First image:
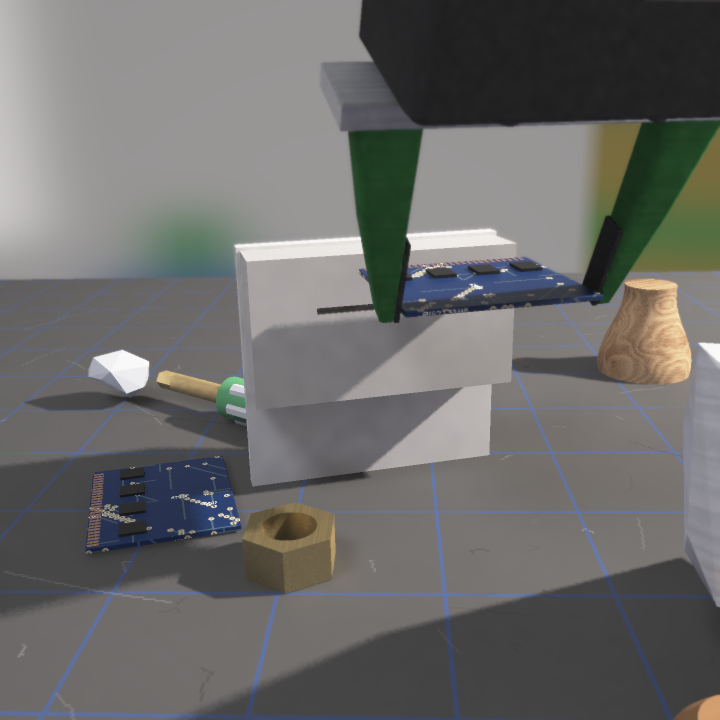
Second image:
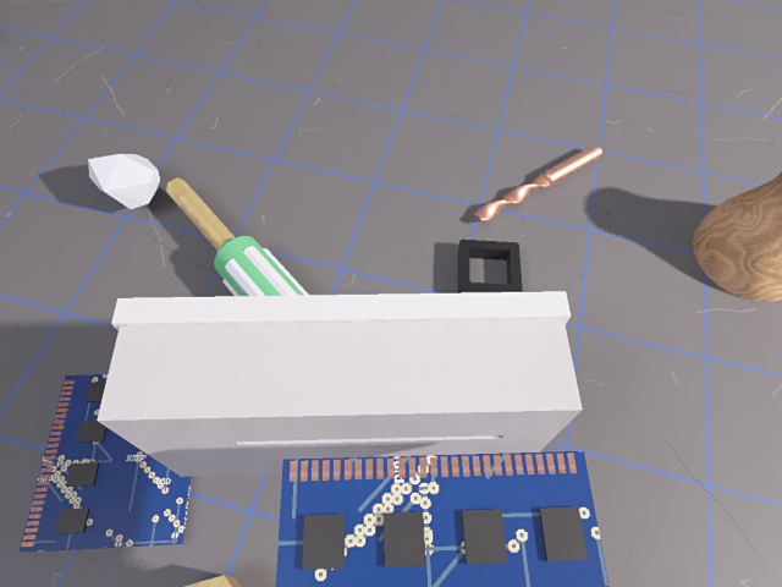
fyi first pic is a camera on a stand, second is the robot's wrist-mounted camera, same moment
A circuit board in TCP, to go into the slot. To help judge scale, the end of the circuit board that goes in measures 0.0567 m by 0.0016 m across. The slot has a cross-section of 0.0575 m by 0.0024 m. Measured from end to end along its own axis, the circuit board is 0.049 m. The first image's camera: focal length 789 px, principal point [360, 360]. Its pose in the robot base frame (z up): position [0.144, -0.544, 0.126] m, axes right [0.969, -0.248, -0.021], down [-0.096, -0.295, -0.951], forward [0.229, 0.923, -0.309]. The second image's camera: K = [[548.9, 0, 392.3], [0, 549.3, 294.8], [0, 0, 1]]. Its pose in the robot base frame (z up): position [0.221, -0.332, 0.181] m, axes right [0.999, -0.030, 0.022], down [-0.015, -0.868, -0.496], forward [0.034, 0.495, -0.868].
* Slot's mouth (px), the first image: [402, 304]
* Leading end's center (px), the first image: [444, 265]
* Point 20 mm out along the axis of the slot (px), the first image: [421, 319]
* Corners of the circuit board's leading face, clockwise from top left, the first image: [361, 268], [522, 256], [522, 261], [361, 273]
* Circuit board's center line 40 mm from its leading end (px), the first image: [494, 297]
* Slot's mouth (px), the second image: [371, 440]
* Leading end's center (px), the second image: [434, 455]
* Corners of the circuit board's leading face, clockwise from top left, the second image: [287, 459], [579, 450], [576, 452], [288, 460]
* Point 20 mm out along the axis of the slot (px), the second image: [372, 540]
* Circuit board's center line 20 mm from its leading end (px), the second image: [442, 574]
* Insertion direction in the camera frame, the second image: [-0.03, -0.87, 0.50]
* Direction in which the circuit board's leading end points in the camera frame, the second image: [-0.03, -0.89, 0.46]
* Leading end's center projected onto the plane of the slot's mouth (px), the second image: [432, 419]
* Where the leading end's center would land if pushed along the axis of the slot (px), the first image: [436, 261]

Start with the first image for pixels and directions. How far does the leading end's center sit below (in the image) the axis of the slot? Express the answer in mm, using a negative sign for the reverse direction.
-14.1

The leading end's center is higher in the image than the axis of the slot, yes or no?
Yes

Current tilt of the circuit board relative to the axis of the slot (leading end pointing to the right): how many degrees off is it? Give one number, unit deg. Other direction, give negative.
0

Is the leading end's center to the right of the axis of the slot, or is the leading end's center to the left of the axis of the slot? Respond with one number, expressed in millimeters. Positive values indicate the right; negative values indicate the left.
11.8

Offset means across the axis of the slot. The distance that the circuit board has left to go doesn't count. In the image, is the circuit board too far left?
No

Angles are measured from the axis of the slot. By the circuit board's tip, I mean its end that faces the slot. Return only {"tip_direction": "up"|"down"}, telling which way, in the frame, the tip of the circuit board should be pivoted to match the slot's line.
{"tip_direction": "down"}

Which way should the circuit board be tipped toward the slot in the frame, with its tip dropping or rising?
dropping

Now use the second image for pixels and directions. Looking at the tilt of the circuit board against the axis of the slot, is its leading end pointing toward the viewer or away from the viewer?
Toward

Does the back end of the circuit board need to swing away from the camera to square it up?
No

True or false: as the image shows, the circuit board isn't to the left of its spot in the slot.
True

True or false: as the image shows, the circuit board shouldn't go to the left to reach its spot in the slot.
False
